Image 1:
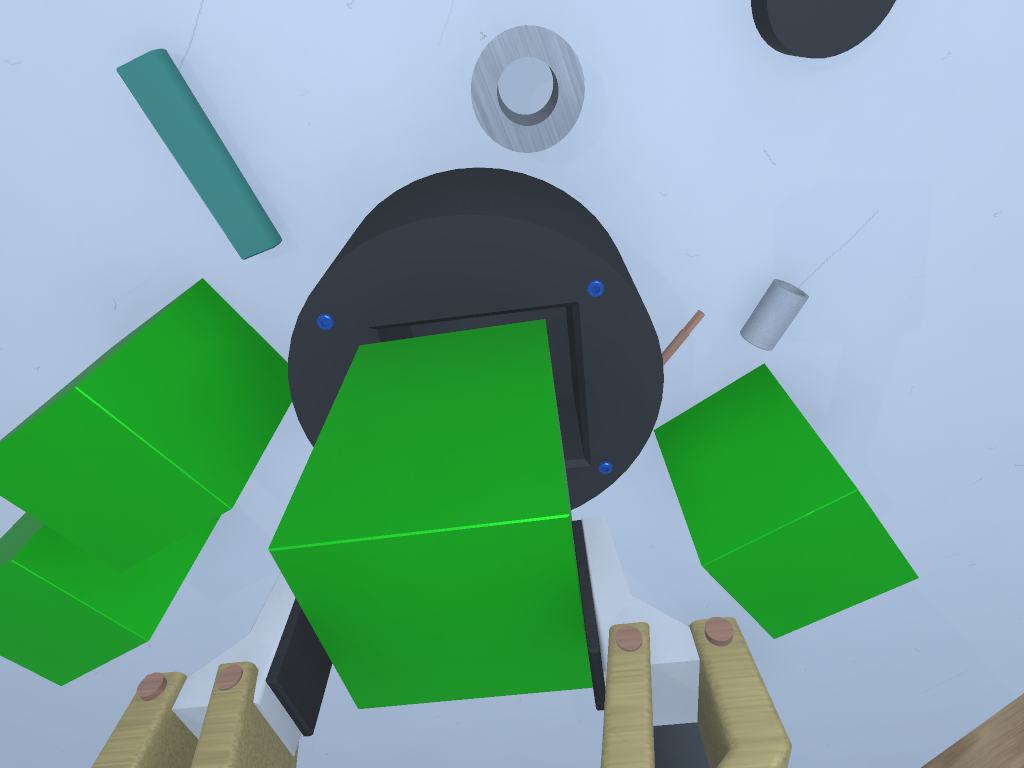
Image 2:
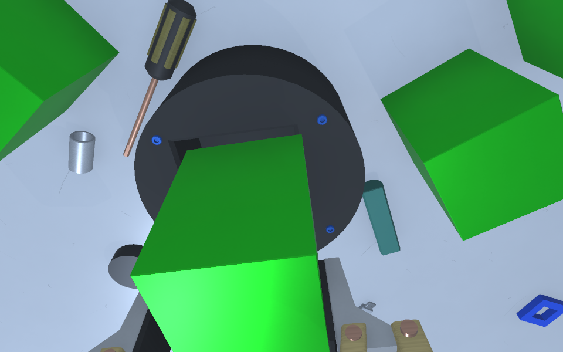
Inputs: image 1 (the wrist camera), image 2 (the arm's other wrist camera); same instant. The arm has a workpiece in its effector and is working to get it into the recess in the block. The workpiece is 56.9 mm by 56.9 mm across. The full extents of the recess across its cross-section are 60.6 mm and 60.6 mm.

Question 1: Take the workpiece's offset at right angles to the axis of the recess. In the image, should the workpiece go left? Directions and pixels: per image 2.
Yes
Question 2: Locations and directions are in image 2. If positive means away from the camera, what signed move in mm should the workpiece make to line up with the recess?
+1.1 mm
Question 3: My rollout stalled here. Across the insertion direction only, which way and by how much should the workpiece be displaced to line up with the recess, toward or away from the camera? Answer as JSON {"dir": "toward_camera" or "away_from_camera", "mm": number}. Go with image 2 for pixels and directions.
{"dir": "away_from_camera", "mm": 1.1}
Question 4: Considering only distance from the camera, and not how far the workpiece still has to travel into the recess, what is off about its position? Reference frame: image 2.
It is too close to the camera
